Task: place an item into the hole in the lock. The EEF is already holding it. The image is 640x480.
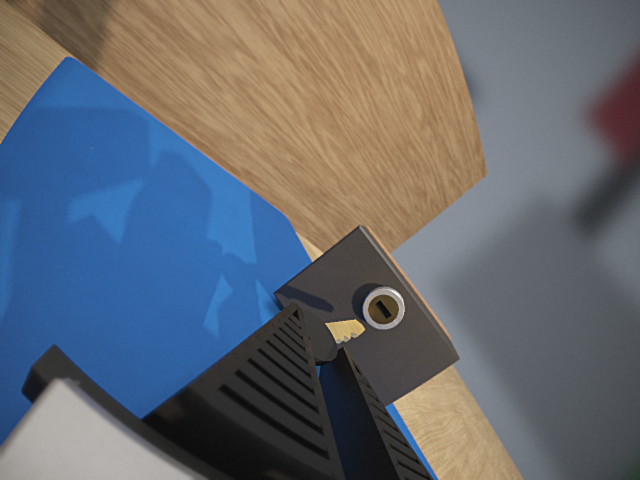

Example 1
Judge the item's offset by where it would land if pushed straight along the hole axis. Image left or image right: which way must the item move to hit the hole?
Image right

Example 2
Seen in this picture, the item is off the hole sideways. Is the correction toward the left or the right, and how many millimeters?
Toward the right, 9 mm

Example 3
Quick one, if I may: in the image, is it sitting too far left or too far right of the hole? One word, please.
left

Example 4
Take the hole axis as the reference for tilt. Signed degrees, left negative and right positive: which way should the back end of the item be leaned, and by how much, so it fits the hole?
+19°

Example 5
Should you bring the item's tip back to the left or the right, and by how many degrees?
The left, 19°

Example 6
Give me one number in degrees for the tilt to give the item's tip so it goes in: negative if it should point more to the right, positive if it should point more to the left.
+19°

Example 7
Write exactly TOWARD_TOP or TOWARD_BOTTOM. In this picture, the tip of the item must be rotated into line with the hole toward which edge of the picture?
TOWARD_TOP

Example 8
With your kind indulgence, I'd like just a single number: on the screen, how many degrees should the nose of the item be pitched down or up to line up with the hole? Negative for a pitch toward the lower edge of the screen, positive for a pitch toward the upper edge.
+9°

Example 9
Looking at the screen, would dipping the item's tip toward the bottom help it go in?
No

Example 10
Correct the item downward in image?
No

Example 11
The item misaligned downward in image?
Yes
